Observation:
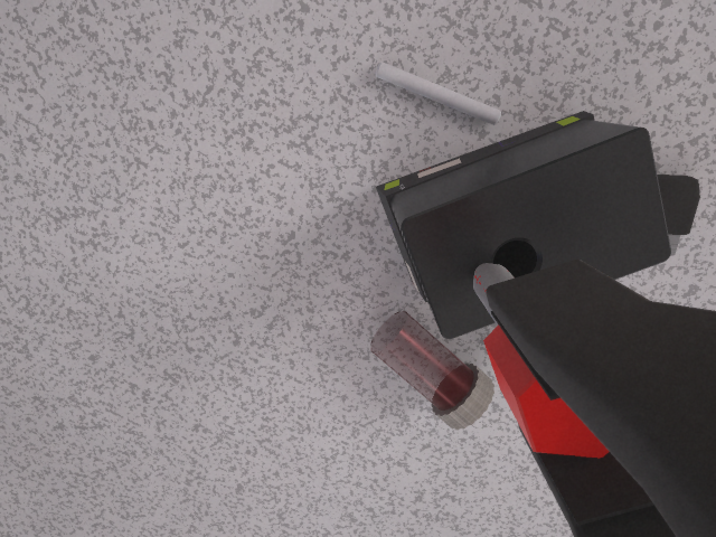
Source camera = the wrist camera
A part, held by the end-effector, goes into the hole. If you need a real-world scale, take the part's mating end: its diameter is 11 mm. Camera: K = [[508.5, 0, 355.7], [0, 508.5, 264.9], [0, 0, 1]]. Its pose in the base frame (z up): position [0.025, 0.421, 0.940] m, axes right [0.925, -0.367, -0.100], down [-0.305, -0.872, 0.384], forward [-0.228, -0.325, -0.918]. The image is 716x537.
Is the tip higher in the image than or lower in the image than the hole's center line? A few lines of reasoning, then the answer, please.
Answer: Tip at (485, 273), hole at (516, 262)
Gap along the axis ≈ 1.4 mm
Pushed straight in, it lands at (484, 272)
Its miss has a component of 9.2 px down in the image
Scale that way ≈ 3.15 px/mm
Offset = 9.2 / 3.15 = 2.9 mm
Final answer: Lower
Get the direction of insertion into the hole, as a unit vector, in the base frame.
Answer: [-0.14, 0.00, -0.99]
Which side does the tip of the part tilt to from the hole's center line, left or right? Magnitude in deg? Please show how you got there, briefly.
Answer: Tip at (485, 273)
10 mm back along its center line: (495, 286)
If it were straight, that would be at (495, 286)
The difference has a component of 0.1 px right
At about 3.54 px/mm, that's 0.1 / 3.54 = 0.0 mm
Its back end leans asin(0.0 / 10) = 0° that way
Final answer: 0°
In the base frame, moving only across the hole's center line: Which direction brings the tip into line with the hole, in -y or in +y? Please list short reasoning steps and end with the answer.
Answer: Move right ≈ 9.4 mm, along [0.92, -0.37, -0.13]
Move down in the image ≈ -2.9 mm, along [-0.36, -0.93, 0.05]
y: 9.4 × -0.37 + -2.9 × -0.93 = -0.8 mm
Final answer: -y
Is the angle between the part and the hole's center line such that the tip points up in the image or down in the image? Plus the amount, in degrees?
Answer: 0°
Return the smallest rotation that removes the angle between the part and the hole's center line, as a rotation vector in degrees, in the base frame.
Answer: [0, 0, 0]
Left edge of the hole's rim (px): (494, 263)
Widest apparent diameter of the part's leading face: 23 px
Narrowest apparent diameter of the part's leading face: 21 px
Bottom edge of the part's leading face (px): (484, 284)
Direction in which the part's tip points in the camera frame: [-0.04, -0.34, 0.94]
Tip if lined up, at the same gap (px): (517, 264)
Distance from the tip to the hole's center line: 9.9 mm
